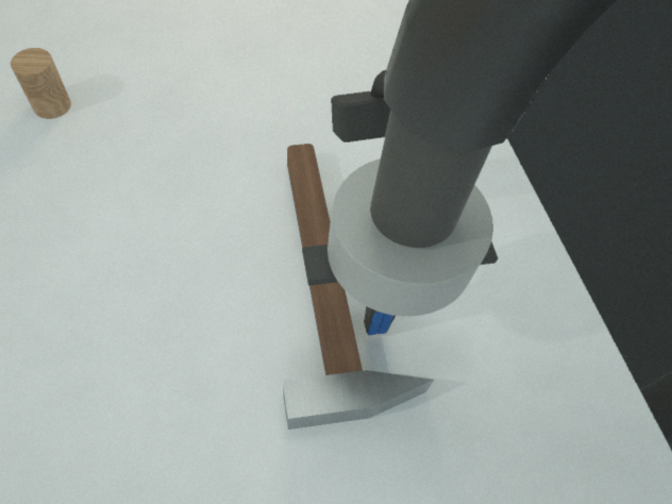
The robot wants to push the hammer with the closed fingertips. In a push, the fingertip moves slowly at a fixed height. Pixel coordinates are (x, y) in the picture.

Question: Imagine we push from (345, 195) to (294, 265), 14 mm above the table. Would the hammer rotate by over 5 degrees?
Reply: Yes

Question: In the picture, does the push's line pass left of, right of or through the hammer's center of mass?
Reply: Left of it

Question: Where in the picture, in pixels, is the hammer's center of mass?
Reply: (340, 377)

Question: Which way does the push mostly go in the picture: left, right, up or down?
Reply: down
